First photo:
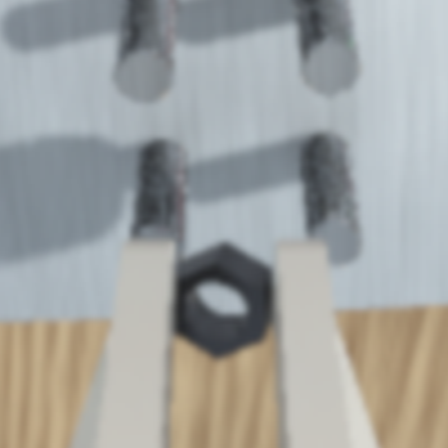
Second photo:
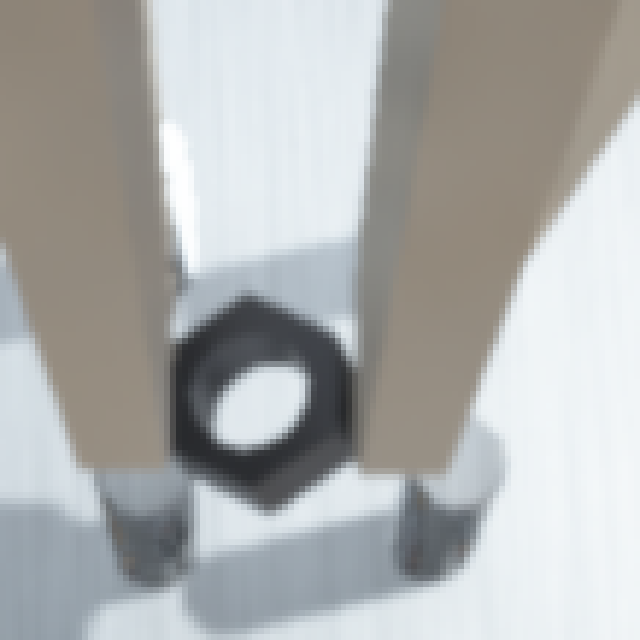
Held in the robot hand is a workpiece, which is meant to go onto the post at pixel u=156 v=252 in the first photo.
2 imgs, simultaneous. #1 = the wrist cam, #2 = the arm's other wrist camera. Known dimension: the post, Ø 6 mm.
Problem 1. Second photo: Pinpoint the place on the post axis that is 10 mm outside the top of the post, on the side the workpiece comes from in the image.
(133, 420)

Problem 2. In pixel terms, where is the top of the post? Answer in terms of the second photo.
(142, 469)

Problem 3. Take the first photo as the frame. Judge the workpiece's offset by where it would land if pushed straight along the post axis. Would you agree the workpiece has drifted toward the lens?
Yes

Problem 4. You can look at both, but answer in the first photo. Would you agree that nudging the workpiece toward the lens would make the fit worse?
Yes

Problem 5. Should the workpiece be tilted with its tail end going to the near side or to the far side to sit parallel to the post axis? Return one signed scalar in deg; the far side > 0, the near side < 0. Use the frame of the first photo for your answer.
+2

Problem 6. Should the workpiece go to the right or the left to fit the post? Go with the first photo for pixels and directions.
It should go to the left.

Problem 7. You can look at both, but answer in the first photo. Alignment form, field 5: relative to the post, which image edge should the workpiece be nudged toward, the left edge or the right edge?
Left edge

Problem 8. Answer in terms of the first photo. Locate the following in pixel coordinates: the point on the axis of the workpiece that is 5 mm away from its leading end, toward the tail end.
(216, 312)

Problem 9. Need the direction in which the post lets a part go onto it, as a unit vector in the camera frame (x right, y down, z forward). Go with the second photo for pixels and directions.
[0.08, 0.24, 0.97]

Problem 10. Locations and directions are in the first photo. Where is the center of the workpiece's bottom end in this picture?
(227, 287)

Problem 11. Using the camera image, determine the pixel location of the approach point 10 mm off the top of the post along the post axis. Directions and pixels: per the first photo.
(152, 303)

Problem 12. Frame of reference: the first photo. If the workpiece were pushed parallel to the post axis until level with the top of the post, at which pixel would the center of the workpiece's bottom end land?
(227, 246)

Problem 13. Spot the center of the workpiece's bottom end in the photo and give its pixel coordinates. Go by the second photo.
(270, 420)

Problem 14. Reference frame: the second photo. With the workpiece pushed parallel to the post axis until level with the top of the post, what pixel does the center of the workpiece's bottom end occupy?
(269, 459)

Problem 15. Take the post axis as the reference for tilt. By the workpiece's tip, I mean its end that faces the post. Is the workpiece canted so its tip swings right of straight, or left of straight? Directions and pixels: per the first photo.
Right

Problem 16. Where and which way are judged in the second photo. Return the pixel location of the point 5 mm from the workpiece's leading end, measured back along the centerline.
(249, 390)

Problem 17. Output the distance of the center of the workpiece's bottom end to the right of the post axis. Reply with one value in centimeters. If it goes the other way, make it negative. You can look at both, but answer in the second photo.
+0.7

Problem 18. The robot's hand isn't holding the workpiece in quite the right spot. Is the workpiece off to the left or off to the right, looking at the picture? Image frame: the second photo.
It's off to the right.
